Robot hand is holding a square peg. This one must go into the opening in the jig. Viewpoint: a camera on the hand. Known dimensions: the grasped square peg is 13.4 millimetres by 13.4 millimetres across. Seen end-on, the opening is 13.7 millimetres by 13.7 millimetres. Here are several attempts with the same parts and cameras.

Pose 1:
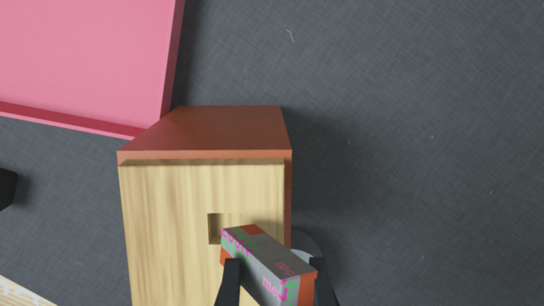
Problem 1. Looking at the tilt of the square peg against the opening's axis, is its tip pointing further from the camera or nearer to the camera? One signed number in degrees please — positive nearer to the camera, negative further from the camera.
-6

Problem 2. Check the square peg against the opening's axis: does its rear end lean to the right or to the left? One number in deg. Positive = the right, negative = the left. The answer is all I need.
31

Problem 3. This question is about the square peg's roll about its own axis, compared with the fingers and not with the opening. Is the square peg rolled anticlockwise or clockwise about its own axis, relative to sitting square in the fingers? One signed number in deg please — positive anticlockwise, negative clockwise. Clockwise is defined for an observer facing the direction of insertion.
-7

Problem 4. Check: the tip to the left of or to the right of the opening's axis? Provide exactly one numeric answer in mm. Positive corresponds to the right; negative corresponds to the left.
5.2

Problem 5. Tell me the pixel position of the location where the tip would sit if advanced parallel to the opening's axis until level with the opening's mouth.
(238, 229)

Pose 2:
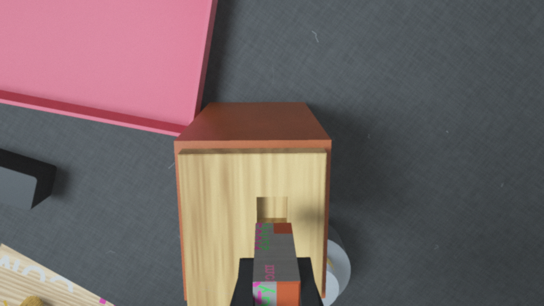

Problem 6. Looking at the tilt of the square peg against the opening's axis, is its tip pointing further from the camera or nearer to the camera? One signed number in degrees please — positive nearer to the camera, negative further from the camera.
0

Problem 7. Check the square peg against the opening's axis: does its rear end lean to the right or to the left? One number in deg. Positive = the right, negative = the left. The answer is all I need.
0

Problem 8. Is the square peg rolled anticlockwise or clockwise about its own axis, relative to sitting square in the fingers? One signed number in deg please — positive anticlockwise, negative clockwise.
0

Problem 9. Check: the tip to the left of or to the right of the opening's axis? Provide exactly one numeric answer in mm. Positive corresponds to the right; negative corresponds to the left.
0.0

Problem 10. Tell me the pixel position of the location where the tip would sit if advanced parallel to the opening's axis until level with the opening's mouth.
(271, 211)

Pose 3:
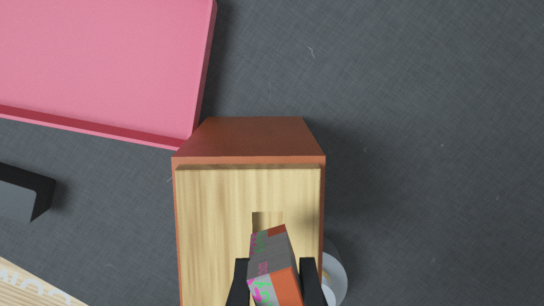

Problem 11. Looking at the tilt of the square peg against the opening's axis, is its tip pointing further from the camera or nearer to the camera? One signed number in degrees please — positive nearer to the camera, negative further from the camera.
-6

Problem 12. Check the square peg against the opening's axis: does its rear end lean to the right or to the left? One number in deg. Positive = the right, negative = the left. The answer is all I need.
0

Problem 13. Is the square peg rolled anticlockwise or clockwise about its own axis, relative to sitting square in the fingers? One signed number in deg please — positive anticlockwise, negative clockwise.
17

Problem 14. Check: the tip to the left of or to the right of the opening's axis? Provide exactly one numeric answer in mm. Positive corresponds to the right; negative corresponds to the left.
2.1

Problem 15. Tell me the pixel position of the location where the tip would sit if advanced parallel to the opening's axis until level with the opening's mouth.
(271, 216)

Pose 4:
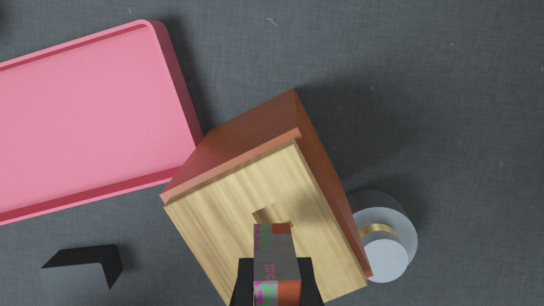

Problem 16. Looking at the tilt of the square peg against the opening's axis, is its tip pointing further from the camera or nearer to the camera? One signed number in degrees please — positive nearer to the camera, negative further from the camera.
-3

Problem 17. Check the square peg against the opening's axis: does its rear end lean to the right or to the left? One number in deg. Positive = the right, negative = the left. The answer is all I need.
5

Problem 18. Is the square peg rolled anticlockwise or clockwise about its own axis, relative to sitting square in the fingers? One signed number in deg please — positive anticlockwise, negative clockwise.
0

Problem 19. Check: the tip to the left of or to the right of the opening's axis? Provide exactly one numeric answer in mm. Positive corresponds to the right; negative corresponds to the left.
0.2

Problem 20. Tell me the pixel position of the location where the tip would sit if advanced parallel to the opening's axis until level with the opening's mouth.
(273, 214)
